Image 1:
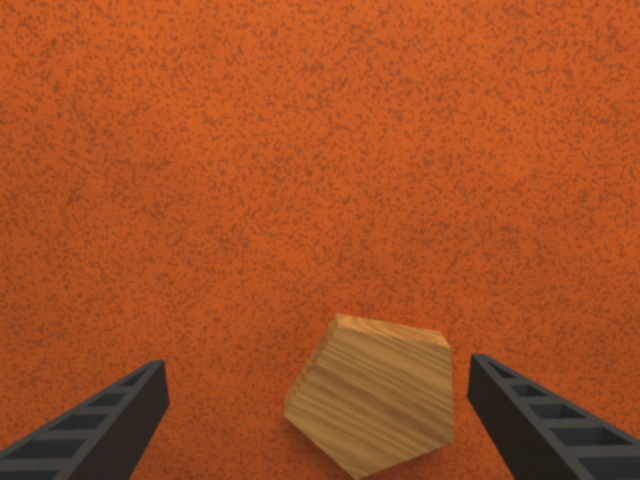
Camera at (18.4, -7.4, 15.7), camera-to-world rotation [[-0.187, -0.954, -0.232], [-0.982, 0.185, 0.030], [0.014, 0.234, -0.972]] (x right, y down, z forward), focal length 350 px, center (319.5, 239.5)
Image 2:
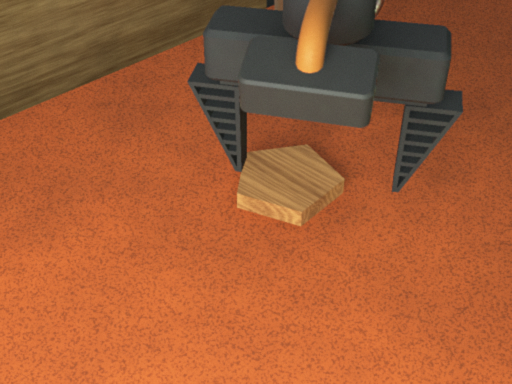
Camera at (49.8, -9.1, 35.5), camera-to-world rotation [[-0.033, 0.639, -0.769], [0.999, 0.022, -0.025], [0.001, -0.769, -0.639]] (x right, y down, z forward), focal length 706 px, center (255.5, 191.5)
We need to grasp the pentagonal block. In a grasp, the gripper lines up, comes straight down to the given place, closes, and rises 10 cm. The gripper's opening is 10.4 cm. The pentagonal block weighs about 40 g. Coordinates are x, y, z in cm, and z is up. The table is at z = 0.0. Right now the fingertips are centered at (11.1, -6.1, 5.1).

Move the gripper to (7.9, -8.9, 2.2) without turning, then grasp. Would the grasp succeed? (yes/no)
no

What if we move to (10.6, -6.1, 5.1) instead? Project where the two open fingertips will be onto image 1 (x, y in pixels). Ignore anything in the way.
(171, 393) and (470, 387)

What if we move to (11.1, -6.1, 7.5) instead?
(131, 437) and (505, 428)

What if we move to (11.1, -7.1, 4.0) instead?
(204, 359) and (482, 354)

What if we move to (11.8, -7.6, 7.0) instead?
(183, 394) and (546, 386)
